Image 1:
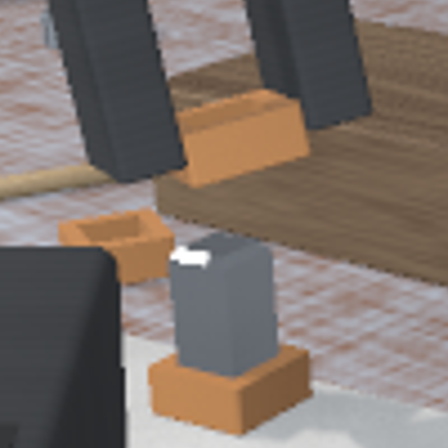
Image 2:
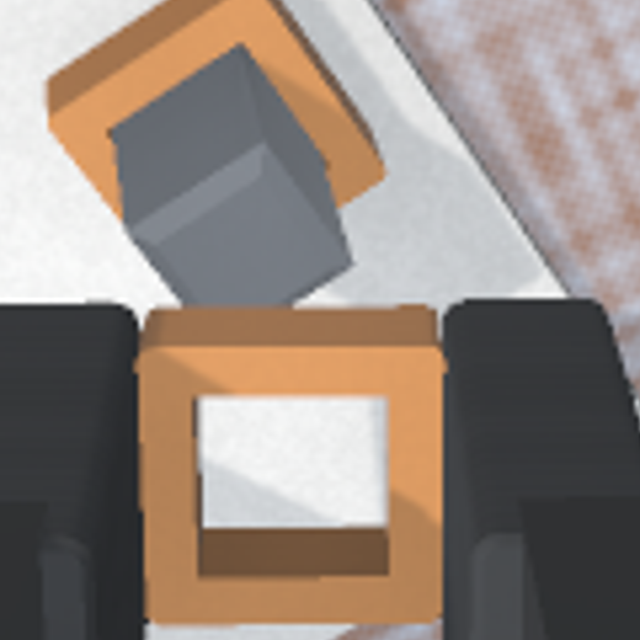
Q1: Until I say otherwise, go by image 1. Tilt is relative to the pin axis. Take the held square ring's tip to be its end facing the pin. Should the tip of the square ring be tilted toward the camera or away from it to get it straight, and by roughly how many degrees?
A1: Away from the camera, 5.5°
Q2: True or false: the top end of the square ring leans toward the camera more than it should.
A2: False
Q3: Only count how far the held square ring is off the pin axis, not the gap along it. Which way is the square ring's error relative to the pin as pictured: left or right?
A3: Right
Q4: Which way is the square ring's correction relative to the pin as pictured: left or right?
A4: Left
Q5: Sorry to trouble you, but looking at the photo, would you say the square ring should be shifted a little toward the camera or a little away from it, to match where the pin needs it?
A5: away
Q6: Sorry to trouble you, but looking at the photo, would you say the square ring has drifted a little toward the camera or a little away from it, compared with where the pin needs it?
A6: toward
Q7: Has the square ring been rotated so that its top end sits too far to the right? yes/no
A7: no
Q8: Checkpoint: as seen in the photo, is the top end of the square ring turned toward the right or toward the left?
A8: left
